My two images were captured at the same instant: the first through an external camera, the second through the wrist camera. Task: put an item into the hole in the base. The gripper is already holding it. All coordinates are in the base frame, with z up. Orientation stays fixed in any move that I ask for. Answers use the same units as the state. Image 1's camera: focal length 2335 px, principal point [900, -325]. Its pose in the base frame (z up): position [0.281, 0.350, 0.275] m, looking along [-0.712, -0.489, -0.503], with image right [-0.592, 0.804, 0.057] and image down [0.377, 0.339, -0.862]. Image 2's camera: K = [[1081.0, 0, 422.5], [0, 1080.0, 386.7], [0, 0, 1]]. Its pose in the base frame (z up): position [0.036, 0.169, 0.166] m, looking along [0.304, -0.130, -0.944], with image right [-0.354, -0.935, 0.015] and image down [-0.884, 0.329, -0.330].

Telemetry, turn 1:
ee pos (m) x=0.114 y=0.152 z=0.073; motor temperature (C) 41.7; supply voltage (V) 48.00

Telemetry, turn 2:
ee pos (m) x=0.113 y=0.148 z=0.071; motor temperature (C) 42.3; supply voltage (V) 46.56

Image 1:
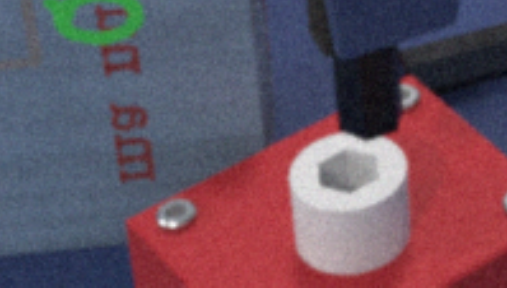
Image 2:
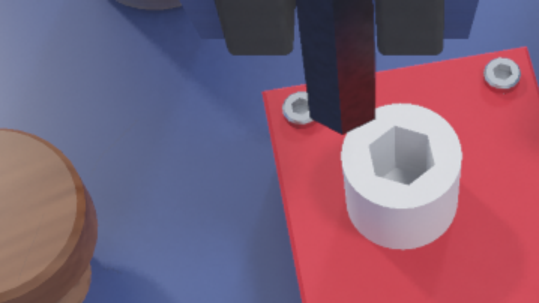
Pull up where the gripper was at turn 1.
x=0.114 y=0.152 z=0.073
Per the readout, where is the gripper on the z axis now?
0.071
